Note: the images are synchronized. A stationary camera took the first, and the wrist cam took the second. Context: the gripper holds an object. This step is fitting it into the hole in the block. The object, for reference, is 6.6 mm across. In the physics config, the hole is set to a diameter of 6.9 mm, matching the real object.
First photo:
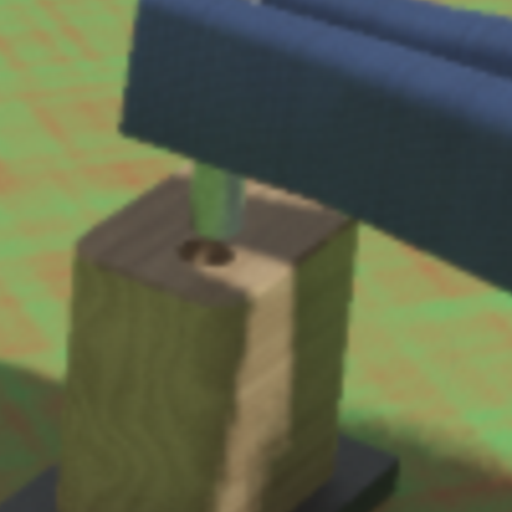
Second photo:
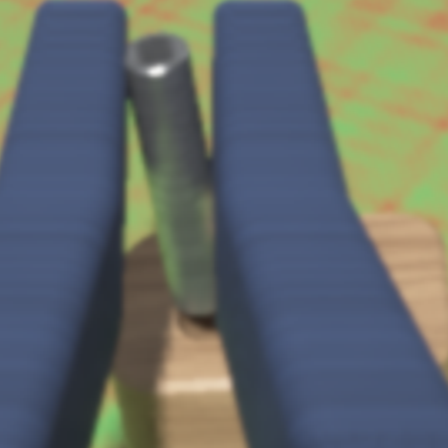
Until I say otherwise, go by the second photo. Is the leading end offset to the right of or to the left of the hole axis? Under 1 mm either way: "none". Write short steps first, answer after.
Leading end at (202, 292), hole at (209, 315)
Gap along the axis ≈ 4.3 mm
Pushed straight in, it lands at (208, 322)
Its miss has a component of 2.5 px to the left
Scale that way ≈ 9.56 px/mm
Offset = 2.5 / 9.56 = 0.3 mm
Answer: none
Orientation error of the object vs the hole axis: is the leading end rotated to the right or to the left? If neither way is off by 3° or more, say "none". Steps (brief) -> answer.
Leading end at (202, 292)
30 mm back along its center line: (155, 54)
If it were straight, that would be at (159, 55)
The difference has a component of 3.6 px to the left
At about 10.59 px/mm, that's 3.6 / 10.59 = 0.3 mm
Its tail end leans asin(0.3 / 30) = 1° that way, so its leading end points to the right
Answer: none
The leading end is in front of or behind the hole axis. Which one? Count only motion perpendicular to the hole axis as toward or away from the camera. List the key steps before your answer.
The second photo: leading end at (202, 292), hole at (209, 315)
The first photo: leading end at (215, 224), hole at (206, 252)
Let g be the gap along the axis, d the offset away from the second photo's camera, and s the offset to the right in the second photo
s ≈ -0.3 mm
In the second photo it looks 2.5 mm out along the axis: 0.73 g + 0.68 d = 2.5
In the first photo it looks 0.8 mm across the axis (right is positive): -0.94 d + 0.34 s = 0.8
Solving: g = 4.3 mm, d = -1.0 mm
Answer: In front
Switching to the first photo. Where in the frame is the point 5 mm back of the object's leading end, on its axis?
(218, 188)
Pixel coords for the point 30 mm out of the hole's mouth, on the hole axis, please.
(225, 29)
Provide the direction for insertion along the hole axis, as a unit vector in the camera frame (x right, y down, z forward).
[-0.06, 0.92, 0.40]
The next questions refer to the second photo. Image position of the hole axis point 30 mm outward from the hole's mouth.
(167, 85)
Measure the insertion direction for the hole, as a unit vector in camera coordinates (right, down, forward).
[0.14, 0.85, 0.50]
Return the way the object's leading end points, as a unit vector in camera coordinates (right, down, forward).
[0.16, 0.85, 0.50]
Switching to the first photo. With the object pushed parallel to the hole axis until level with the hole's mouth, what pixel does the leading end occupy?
(213, 255)
